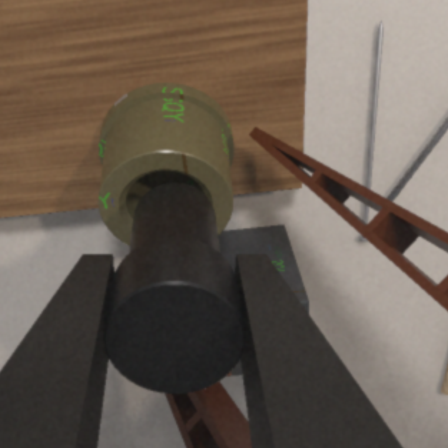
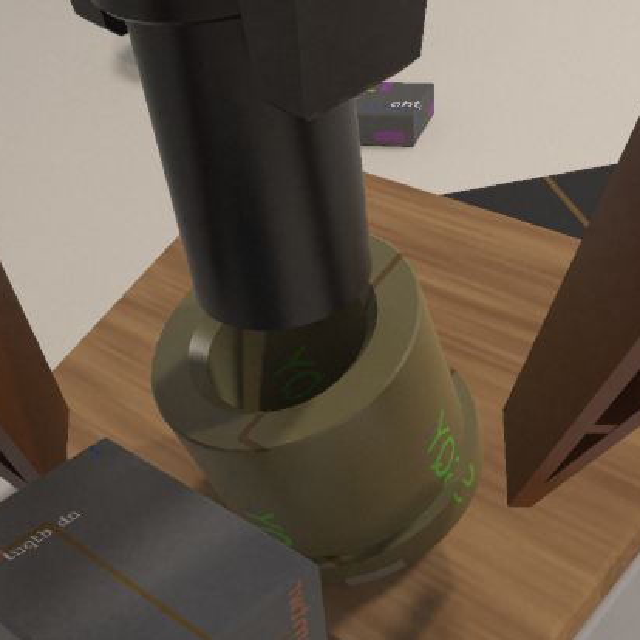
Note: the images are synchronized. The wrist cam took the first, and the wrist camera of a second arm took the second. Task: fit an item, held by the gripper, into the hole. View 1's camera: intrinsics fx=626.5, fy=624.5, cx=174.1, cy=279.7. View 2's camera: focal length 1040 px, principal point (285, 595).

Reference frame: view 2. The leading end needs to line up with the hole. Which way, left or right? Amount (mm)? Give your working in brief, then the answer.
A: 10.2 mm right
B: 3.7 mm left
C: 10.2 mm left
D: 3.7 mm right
Leading end at (282, 275), hole at (279, 332)
Gap along the axis ≈ 9.4 mm
Pushed straight in, it lands at (306, 325)
Its miss has a component of 27.3 px right
Scale that way ≈ 7.4 px/mm
Offset = 27.3 / 7.4 = 3.7 mm
Final answer: B
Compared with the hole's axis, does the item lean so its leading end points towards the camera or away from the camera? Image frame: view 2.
Towards
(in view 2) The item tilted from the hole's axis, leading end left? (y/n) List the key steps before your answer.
Leading end at (282, 275)
30 mm back along its center line: (239, 30)
If it were straight, that would be at (183, 69)
The difference has a component of 69.1 px right
At about 9.62 px/mm, that's 69.1 / 9.62 = 7.2 mm
Its rear end leans asin(7.2 / 30) = 14° that way, so its leading end points left
Final answer: Yes
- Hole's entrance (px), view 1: (165, 207)
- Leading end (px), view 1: (174, 221)
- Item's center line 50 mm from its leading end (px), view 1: (174, 326)
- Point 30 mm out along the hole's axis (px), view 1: (165, 282)
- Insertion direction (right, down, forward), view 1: [0.00, -0.73, 0.69]
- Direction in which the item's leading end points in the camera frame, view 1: [0.00, -0.53, 0.85]
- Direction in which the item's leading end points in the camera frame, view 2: [0.15, 0.63, 0.76]
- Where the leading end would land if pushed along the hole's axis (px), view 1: (174, 199)
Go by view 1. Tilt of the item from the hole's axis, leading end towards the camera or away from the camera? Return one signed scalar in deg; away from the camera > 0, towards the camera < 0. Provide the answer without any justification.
+15
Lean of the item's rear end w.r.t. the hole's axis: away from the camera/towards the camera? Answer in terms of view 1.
Towards
